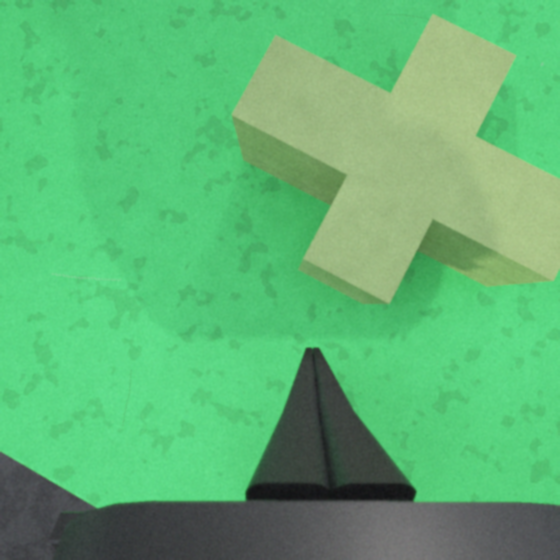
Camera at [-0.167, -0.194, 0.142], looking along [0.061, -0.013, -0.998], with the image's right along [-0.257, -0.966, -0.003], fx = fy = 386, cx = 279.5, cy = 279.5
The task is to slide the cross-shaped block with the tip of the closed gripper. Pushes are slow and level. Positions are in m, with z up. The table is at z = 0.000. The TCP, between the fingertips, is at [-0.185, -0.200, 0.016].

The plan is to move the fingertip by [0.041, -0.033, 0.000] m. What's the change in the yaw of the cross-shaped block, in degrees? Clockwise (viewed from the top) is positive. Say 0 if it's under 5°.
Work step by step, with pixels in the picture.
The push goes from [311, 353] to [376, 206].
In the picture, it goes mostly up.
The center of mass is at [393, 175].
The push's line passes through the center of mass.
Pushing up, through the center of mass, slides it with almost no turn.
Answer: 0
